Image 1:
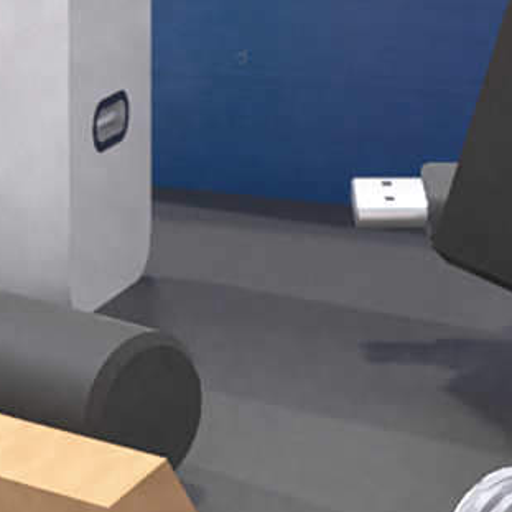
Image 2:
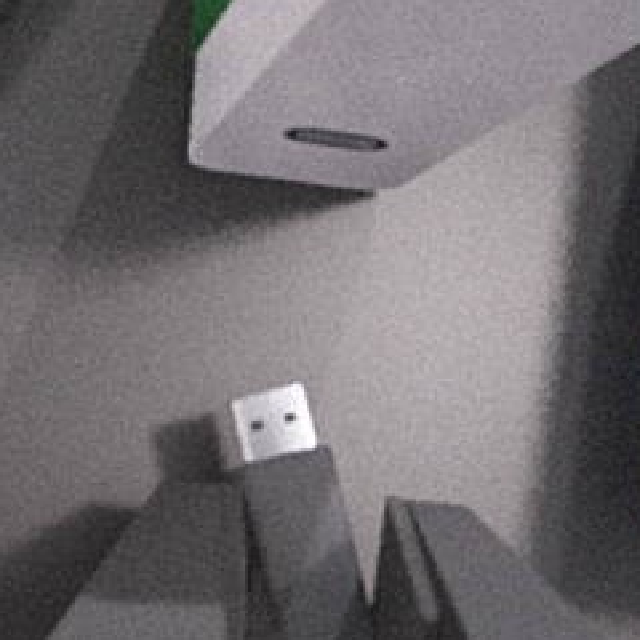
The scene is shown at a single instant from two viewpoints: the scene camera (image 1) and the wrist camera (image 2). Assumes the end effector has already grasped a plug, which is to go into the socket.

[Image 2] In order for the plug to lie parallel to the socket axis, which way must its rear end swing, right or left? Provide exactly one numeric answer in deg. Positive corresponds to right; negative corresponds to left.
-18

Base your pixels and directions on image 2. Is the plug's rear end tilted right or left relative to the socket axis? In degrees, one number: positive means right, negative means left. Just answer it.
18

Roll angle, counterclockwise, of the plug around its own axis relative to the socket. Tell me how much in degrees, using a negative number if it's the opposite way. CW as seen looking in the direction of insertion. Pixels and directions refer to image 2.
11

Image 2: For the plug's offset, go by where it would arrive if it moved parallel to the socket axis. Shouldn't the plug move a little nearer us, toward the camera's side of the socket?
Yes

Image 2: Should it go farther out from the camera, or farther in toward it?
Farther in toward the camera, 4 mm.

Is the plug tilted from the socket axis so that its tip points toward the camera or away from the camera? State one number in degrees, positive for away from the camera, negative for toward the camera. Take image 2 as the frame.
-4

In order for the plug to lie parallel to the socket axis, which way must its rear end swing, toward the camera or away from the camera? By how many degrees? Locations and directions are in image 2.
Toward, 4°

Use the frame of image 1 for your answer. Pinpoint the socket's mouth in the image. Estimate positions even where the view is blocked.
(110, 121)

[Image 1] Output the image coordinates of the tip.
(353, 203)

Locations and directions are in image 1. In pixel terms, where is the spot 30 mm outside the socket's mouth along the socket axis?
(396, 140)

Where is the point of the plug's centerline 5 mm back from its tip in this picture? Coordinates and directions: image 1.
(405, 202)

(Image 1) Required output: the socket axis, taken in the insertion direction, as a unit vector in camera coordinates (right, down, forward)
[-0.89, -0.06, 0.45]

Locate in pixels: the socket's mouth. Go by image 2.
(336, 139)

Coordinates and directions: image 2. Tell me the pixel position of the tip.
(265, 391)

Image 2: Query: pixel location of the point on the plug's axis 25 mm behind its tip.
(322, 620)

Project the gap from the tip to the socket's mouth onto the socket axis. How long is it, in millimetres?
27 mm

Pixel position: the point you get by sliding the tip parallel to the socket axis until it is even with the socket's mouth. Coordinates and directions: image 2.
(281, 146)

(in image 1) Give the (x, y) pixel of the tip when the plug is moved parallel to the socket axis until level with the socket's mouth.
(96, 182)

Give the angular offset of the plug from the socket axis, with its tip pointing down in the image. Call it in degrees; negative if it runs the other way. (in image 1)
5

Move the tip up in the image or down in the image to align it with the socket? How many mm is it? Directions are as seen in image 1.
Up, 7 mm

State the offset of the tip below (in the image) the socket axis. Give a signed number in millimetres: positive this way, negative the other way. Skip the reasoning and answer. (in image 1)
7
